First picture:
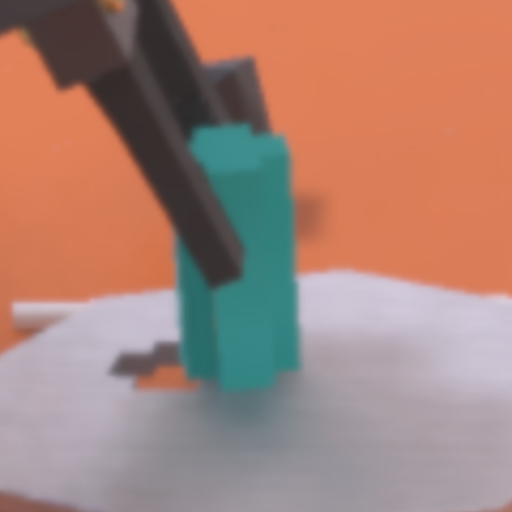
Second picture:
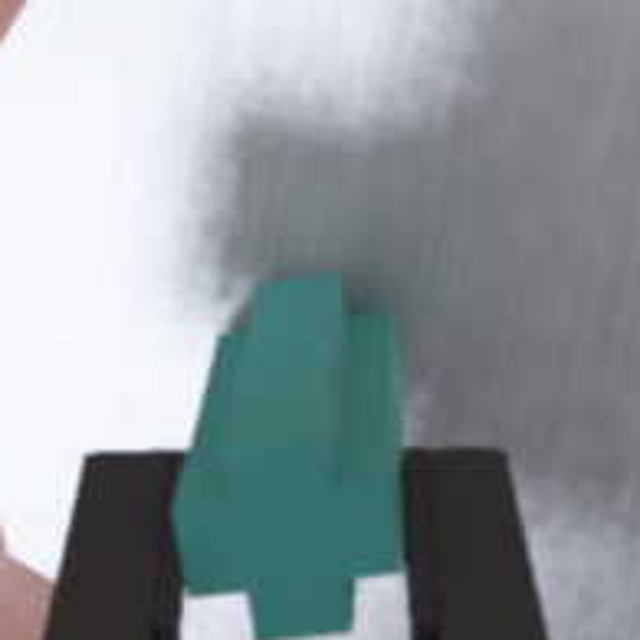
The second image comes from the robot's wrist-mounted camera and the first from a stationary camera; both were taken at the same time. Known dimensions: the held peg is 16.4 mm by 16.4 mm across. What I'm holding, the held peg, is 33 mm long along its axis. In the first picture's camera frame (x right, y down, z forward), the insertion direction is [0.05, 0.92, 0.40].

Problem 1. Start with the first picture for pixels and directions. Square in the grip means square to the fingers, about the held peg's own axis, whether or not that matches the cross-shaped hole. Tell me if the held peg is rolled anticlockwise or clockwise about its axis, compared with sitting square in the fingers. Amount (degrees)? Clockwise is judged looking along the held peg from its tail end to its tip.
anticlockwise, 9 degrees

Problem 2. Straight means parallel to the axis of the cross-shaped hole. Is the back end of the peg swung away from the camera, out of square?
No

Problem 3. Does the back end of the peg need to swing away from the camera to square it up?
Yes

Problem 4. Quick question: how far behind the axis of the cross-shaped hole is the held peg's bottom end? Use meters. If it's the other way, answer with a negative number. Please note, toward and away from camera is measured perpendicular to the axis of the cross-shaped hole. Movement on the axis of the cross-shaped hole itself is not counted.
-0.0023

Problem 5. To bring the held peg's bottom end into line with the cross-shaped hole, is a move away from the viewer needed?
yes

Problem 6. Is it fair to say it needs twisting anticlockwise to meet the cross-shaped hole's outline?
No

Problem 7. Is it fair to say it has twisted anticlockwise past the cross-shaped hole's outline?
Yes
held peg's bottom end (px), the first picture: x=240, y=364
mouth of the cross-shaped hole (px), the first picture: x=175, y=365
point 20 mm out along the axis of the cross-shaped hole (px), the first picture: x=168, y=233
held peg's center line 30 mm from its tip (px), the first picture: x=229, y=168
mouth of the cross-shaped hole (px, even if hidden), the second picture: x=291, y=450
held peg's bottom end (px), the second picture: x=310, y=360
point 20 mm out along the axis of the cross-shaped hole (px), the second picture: x=263, y=558
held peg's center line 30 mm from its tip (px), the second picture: x=290, y=522
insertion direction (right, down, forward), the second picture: [0.06, -0.20, 0.98]
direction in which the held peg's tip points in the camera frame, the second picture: [0.01, -0.21, 0.98]
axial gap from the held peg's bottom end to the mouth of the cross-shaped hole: 0.0007 m
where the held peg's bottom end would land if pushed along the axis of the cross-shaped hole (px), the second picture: x=311, y=358
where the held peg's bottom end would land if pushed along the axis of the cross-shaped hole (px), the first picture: x=241, y=368
